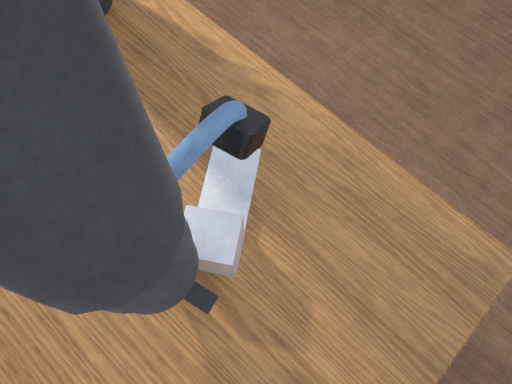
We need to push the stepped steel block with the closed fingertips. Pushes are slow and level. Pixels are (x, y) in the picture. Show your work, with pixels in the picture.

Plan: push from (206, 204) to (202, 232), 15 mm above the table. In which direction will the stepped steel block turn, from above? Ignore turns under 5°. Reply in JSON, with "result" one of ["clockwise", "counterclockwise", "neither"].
Center of mass: (217, 224)
Looking along the push, its line passes 13 mm right of the center of mass.
Pushing on the right turns it counterclockwise.
Answer: {"result": "counterclockwise"}
